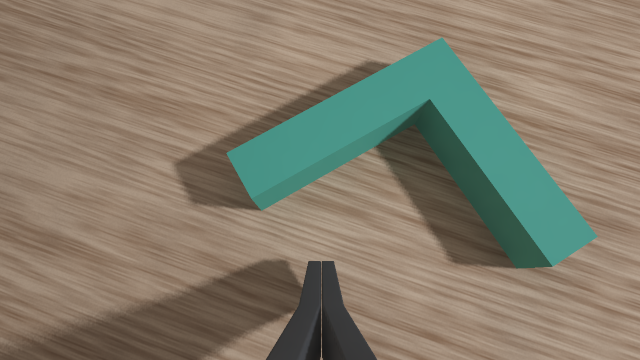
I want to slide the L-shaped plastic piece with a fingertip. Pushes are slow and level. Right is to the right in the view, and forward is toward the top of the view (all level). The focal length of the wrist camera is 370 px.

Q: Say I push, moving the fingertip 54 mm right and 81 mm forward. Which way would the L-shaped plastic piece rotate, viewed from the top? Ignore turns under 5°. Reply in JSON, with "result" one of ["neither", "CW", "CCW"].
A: {"result": "neither"}

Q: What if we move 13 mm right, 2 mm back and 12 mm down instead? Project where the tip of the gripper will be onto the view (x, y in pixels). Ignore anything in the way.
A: (352, 288)

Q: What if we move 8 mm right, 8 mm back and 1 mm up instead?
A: (342, 305)

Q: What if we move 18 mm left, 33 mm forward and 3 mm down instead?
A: (277, 201)

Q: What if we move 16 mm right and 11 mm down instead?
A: (360, 283)

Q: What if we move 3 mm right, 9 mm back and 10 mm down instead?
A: (327, 307)
